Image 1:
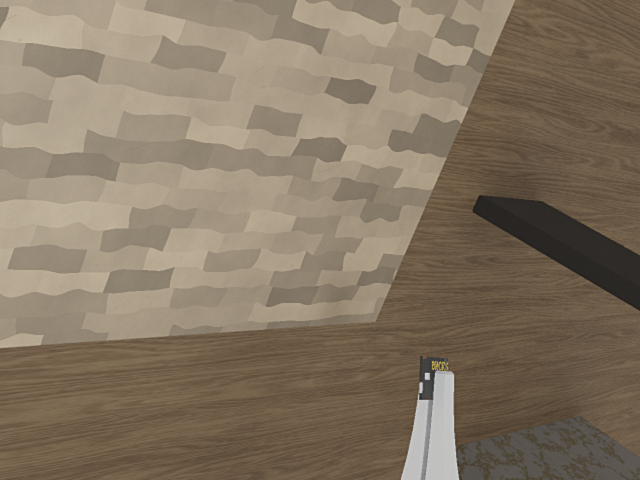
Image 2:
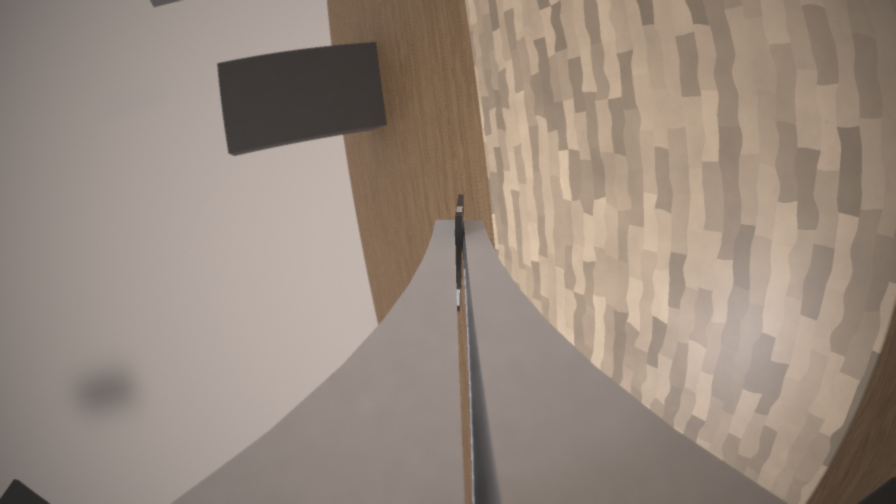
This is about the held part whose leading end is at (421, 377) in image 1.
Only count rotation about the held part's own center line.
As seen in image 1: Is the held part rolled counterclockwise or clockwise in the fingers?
counterclockwise
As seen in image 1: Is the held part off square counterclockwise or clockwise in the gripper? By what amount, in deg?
counterclockwise, 3°
